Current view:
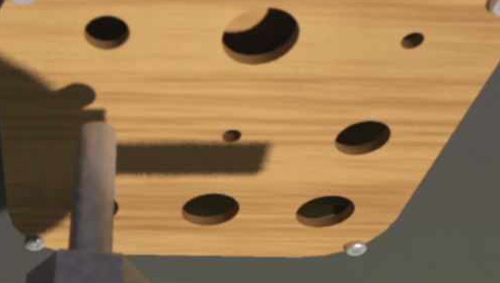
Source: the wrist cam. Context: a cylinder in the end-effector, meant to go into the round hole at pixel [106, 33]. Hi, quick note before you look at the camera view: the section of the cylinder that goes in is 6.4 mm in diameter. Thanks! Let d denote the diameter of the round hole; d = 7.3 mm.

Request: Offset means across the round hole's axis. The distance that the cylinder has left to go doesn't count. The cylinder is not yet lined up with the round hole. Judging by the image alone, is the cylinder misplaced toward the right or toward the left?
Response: Toward the left

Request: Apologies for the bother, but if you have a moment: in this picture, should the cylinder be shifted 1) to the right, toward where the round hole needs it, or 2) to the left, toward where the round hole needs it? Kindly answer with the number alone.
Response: 1

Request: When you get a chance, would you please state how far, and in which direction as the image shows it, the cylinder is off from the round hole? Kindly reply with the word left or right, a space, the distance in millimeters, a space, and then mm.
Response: left 1.8 mm

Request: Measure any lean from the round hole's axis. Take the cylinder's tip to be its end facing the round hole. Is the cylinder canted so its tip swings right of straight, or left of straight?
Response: Right

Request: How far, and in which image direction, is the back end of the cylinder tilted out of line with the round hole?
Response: 3° to the left

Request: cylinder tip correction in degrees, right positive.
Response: -3

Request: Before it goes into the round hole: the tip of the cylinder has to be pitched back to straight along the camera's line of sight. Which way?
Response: Away from the lens

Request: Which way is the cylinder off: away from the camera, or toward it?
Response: away

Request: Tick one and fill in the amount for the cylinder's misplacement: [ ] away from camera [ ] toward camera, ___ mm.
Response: Away from camera, 12.4 mm
